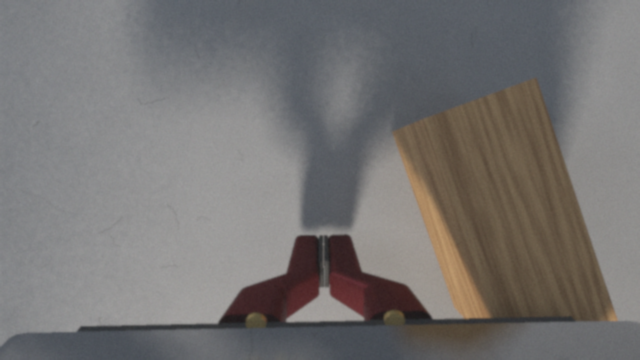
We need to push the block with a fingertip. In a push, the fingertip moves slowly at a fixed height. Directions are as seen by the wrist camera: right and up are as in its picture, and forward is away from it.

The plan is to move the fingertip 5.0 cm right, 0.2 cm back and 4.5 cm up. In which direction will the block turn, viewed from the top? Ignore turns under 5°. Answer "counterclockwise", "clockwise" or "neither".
clockwise

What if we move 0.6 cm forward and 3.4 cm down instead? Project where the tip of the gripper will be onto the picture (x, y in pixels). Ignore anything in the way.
(323, 329)
